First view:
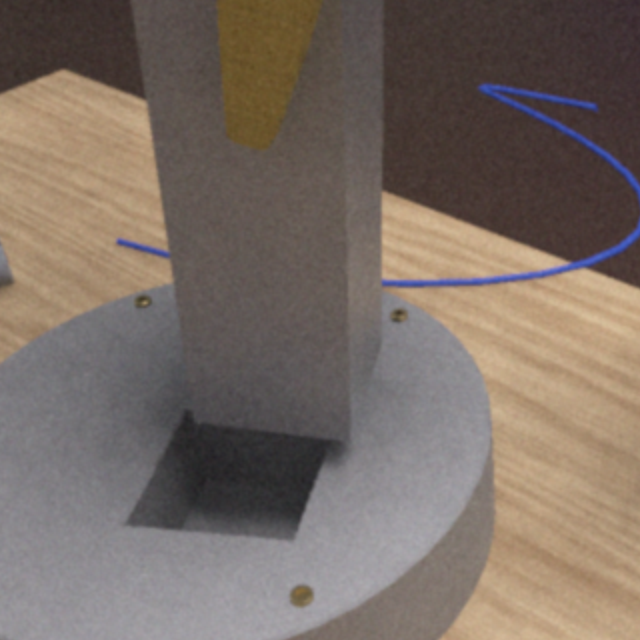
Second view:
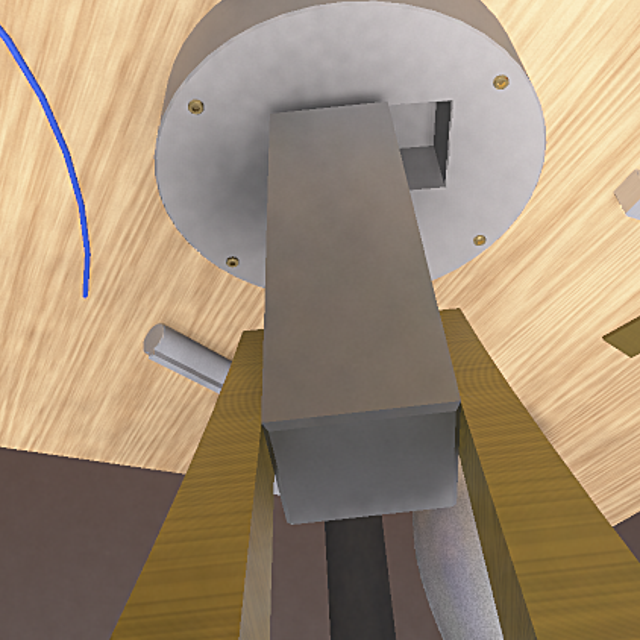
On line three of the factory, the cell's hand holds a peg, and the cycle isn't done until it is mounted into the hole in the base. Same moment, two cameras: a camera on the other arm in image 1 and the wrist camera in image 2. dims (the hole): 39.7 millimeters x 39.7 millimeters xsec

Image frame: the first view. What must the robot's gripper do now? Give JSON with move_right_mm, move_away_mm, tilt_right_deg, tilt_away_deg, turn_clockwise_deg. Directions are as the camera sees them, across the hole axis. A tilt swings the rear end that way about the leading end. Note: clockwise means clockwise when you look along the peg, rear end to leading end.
{"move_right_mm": -17.5, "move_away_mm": -14.8, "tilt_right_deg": -5, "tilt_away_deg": 2, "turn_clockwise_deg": 1}
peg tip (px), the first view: (293, 384)
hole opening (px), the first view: (235, 469)
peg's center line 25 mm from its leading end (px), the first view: (287, 301)
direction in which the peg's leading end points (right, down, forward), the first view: [-0.05, 0.77, 0.63]
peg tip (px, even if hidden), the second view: (333, 153)
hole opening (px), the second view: (392, 151)
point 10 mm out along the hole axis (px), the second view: (396, 170)
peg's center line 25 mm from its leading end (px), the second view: (338, 200)
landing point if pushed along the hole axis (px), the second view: (331, 135)
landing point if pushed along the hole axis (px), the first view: (298, 414)
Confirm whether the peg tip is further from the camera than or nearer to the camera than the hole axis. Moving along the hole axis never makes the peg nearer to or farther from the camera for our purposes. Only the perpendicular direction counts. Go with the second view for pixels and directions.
nearer
